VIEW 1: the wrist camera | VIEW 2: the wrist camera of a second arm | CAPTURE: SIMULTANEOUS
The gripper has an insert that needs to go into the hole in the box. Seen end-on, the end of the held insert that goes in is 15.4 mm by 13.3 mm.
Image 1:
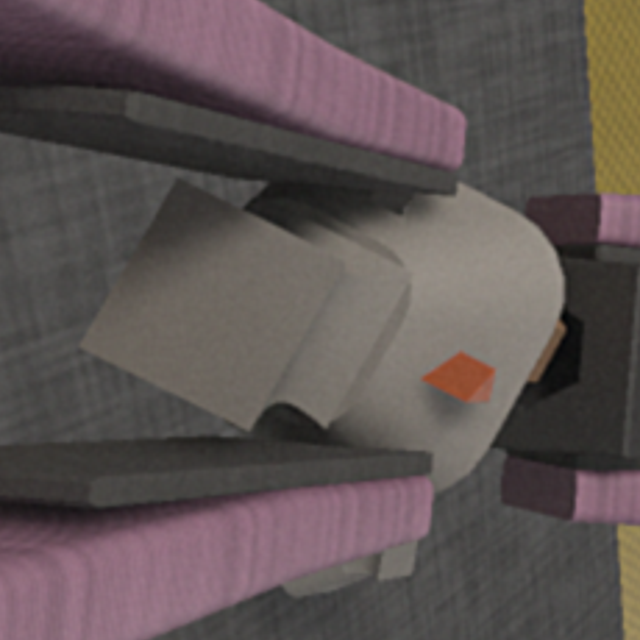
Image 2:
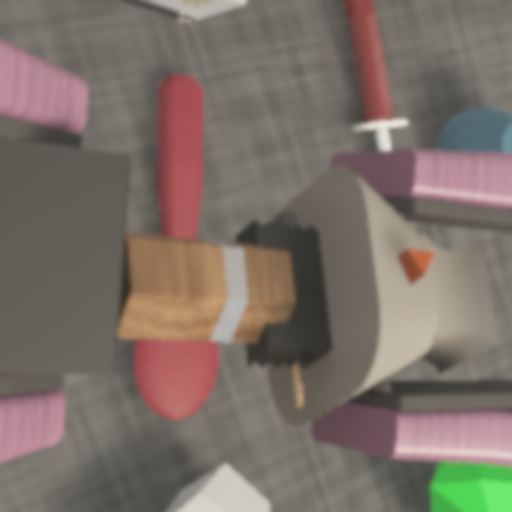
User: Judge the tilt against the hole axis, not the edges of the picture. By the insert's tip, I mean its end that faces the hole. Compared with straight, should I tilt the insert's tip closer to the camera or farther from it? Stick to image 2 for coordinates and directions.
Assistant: Closer to the camera.

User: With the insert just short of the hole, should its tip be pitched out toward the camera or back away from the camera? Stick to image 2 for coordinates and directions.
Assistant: Out toward the camera

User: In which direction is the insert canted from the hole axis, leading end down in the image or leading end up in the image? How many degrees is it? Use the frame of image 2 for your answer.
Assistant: 0.8° up

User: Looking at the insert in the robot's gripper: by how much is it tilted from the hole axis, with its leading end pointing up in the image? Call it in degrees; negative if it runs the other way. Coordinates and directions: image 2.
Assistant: +0.8

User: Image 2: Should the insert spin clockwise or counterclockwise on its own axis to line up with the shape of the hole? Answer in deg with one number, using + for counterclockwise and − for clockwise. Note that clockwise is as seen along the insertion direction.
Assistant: +23.1
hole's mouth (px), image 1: x=527, y=348
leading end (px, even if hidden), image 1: x=508, y=332
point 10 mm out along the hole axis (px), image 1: x=484, y=346
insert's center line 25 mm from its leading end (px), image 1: x=395, y=321
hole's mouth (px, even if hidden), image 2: x=76, y=265
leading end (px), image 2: x=112, y=283
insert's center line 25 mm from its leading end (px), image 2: x=294, y=295
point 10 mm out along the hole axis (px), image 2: x=155, y=270
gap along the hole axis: 0.46 cm
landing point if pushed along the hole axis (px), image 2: x=74, y=281
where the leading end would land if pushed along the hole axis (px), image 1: x=528, y=333

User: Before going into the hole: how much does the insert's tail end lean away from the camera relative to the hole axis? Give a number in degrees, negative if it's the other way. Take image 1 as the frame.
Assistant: -3.5

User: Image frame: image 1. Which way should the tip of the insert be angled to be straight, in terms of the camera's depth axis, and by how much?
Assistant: Toward the camera, 3.5°
